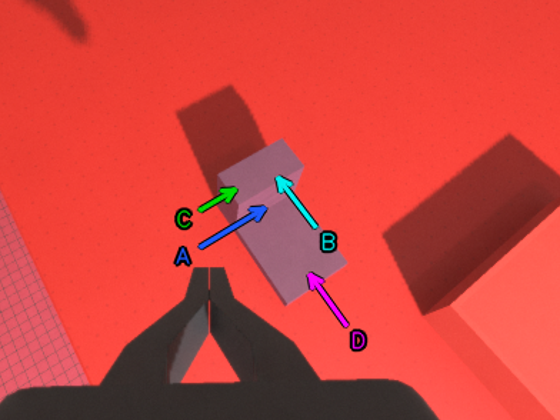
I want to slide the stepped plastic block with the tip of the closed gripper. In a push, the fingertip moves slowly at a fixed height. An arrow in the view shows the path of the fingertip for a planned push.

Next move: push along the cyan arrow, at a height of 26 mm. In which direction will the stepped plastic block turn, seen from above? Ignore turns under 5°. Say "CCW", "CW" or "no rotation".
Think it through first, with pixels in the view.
The push goes from (315, 226) to (278, 178).
In the view, it goes mostly up.
The center of mass is at (268, 207).
The push's line passes right of the center of mass.
Pushing up, right of the center of mass, turns it counterclockwise.
Answer: CCW
